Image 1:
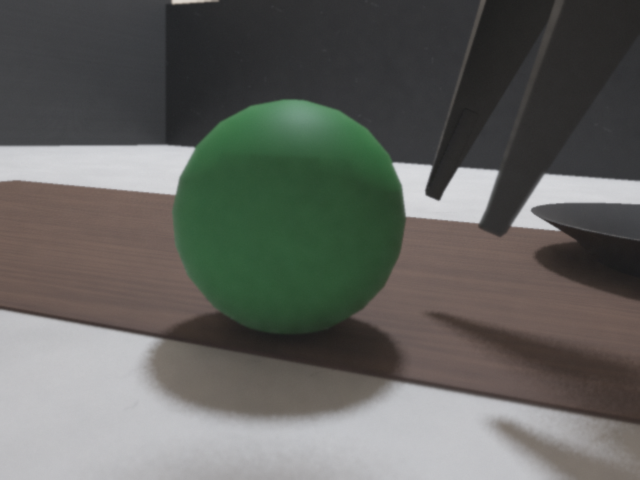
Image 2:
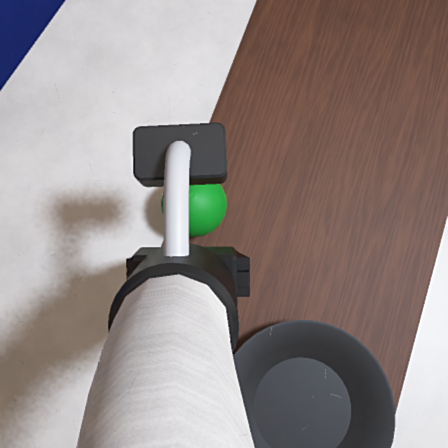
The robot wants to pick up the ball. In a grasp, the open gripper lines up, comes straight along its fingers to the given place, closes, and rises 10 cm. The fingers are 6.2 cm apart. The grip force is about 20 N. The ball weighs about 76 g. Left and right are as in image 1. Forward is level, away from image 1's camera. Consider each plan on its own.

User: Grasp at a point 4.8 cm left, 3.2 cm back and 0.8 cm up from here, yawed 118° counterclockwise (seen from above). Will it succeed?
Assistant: No.

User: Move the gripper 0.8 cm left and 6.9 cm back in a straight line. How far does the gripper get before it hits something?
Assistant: All the way

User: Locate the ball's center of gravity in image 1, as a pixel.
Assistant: (290, 218)

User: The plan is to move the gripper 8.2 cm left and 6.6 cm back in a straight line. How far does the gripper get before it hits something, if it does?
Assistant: About 2.5 cm
